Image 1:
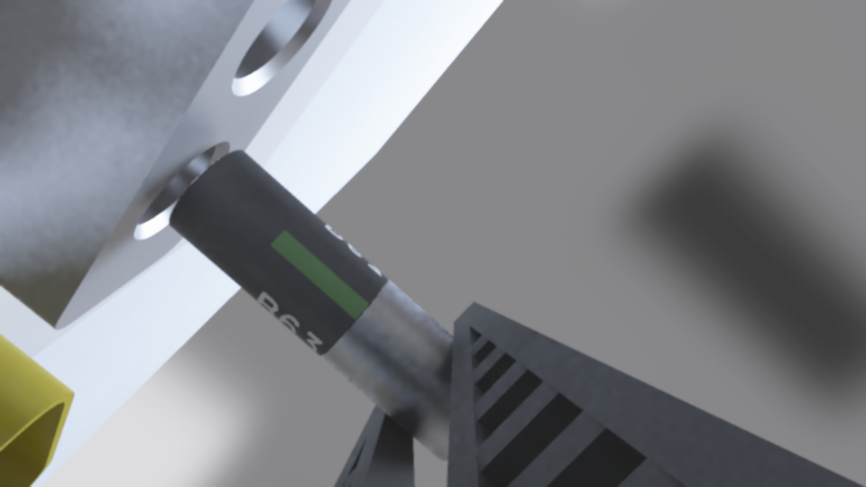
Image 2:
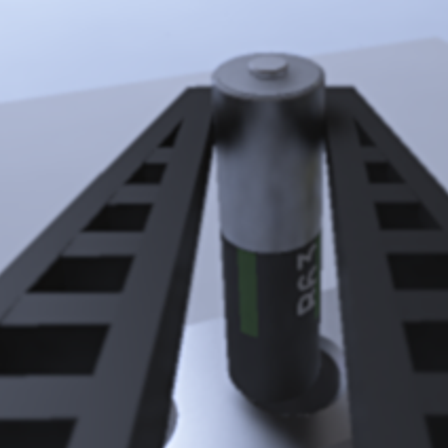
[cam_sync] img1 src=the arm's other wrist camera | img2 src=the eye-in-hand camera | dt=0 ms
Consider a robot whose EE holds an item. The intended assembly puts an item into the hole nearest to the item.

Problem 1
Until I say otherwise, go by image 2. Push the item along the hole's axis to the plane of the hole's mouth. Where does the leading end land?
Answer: (273, 377)
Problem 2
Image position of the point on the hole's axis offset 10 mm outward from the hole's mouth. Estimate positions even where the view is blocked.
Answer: (292, 319)
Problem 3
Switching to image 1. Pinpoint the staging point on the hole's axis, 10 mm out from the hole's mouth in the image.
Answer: (239, 237)
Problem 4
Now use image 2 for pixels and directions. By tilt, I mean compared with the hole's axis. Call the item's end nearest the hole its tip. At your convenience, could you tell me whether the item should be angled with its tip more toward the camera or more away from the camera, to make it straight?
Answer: Toward
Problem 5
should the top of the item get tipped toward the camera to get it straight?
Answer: no
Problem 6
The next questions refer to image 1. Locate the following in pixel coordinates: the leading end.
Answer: (205, 186)
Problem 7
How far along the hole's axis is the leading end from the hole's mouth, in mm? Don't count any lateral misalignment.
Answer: 2.2 mm
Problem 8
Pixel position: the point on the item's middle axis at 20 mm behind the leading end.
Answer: (315, 282)
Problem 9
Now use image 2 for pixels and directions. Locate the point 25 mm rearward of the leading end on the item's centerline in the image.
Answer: (271, 234)
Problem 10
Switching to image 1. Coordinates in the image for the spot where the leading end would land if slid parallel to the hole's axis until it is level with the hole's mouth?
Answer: (193, 175)
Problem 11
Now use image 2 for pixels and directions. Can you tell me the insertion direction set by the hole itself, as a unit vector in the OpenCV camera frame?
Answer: [0.00, 0.92, 0.39]
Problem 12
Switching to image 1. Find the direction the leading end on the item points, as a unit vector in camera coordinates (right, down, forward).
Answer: [-0.74, -0.67, -0.07]
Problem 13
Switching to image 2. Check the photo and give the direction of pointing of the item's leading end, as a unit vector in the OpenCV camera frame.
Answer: [0.00, 0.90, 0.43]
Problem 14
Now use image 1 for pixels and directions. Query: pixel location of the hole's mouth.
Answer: (184, 190)
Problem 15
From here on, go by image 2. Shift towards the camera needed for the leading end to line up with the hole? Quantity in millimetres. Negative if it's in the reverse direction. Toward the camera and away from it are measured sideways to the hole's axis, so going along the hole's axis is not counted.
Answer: -1.6
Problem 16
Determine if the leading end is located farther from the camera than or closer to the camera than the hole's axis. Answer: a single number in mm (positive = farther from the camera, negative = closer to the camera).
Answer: -1.6
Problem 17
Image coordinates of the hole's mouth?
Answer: (292, 369)
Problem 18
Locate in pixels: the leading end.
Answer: (273, 366)
